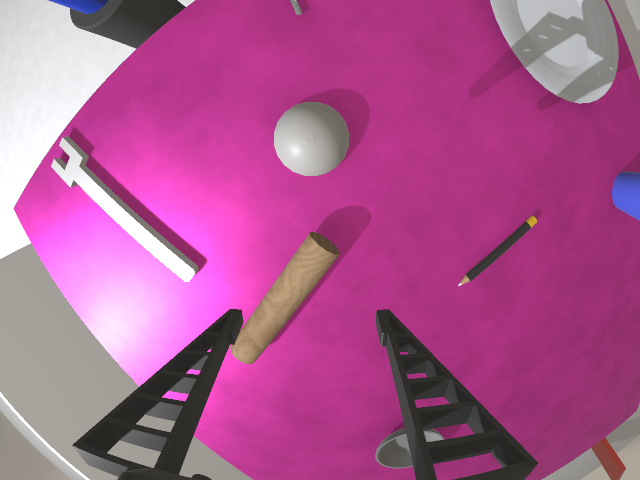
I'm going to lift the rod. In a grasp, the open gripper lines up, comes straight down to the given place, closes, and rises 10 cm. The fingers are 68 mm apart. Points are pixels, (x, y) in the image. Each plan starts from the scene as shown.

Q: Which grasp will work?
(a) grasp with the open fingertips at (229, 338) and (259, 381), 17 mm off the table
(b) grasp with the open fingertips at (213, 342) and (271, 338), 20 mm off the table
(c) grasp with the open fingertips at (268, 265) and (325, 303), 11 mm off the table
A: (c)

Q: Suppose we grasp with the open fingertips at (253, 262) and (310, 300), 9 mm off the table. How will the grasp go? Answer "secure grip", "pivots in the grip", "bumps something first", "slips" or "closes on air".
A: secure grip

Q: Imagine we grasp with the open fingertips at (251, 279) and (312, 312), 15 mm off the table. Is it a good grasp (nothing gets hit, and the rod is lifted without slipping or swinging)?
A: Yes

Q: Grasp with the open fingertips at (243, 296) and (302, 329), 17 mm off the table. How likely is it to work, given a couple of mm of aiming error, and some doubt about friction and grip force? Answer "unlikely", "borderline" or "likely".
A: likely

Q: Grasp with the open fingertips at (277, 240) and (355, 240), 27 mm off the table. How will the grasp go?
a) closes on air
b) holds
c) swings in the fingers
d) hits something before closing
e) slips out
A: e

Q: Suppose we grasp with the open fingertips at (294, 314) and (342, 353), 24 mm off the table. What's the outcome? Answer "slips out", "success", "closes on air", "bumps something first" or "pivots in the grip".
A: bumps something first

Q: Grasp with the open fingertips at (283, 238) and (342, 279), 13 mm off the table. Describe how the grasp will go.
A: It's held firmly, and lifts cleanly.

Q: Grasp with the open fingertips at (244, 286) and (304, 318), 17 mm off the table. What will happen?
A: It's held firmly, and lifts cleanly.
